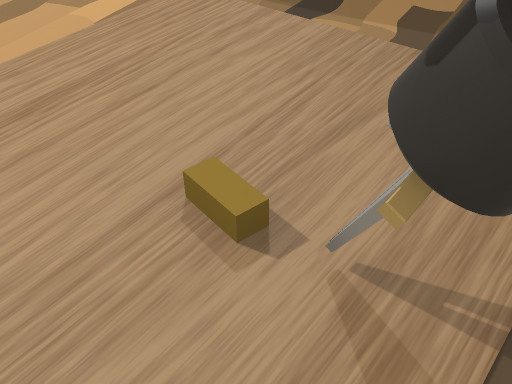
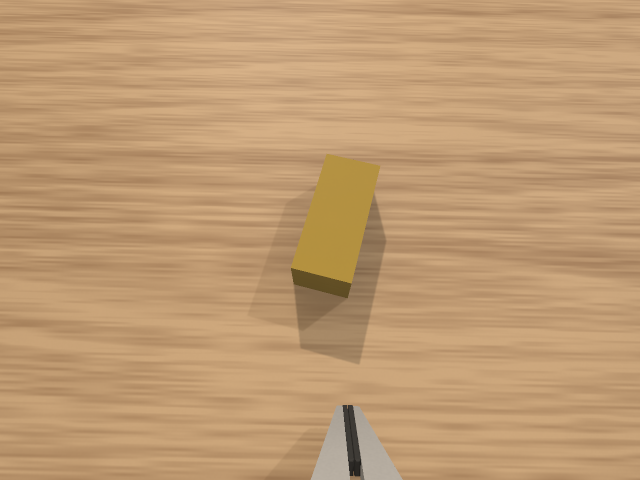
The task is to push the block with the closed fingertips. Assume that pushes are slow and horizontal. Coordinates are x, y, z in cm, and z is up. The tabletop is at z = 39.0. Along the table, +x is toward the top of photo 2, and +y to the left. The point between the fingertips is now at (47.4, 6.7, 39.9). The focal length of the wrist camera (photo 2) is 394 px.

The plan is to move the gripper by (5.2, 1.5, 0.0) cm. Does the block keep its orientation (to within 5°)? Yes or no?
No

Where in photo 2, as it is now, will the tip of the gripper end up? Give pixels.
(303, 262)
